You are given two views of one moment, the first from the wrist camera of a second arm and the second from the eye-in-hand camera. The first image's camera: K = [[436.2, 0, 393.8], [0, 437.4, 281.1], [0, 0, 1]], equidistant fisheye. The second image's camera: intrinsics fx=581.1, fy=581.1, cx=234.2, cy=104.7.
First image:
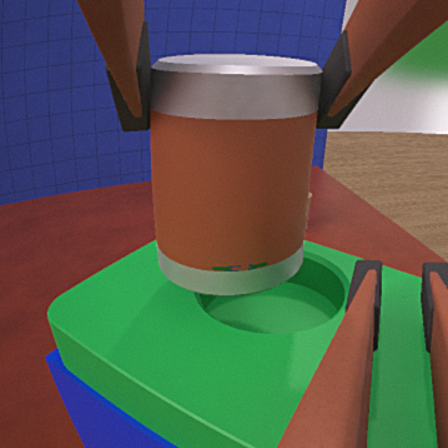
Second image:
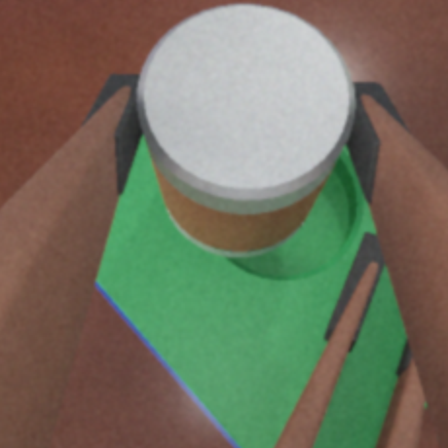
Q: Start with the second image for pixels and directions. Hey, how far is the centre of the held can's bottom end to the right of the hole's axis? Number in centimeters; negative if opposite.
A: -1.6
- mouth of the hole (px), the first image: (272, 283)
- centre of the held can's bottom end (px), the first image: (230, 258)
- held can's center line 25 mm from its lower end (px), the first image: (230, 192)
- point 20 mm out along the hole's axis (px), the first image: (274, 235)
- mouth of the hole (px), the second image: (280, 195)
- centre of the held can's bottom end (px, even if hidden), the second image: (238, 181)
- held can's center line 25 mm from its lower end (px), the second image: (240, 155)
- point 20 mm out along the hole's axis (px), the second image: (286, 177)
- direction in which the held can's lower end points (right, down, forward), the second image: [-0.02, 0.43, 0.90]
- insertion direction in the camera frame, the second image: [-0.02, 0.43, 0.90]
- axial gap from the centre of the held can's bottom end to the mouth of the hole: 1.2 cm
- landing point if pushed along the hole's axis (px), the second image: (237, 191)
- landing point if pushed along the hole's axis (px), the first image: (231, 285)
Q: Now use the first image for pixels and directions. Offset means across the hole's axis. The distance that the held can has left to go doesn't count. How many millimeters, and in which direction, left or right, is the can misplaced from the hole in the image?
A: 16 mm, left
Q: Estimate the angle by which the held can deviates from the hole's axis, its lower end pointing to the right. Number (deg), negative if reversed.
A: 0
